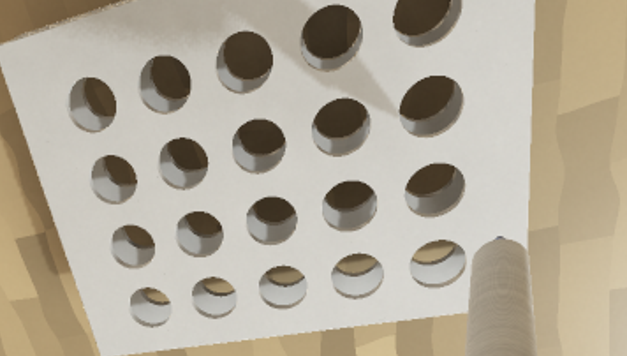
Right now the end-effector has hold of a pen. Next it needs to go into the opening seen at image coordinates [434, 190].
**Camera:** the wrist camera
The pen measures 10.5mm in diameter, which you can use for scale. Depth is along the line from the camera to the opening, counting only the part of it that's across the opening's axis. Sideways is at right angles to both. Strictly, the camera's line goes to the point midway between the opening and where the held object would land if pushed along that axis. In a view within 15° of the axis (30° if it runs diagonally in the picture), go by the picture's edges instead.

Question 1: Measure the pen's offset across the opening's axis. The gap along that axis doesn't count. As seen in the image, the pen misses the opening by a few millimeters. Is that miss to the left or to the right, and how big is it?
To the right, 9 mm

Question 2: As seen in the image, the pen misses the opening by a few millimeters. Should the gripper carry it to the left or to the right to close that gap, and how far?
To the left, 9 mm

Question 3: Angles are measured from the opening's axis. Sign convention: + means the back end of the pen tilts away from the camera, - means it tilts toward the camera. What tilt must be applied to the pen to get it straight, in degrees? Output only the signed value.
+6.5

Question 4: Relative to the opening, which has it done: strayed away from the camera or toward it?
away

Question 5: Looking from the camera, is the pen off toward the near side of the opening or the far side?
Far side

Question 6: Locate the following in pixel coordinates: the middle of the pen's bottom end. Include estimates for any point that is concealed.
(499, 237)

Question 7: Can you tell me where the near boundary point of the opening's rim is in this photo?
(424, 166)

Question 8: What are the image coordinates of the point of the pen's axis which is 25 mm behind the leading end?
(499, 282)

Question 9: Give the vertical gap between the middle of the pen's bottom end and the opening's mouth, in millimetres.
26

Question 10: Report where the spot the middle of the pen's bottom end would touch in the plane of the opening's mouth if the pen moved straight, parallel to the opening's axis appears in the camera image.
(479, 197)

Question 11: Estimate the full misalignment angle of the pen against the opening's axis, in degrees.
10.3
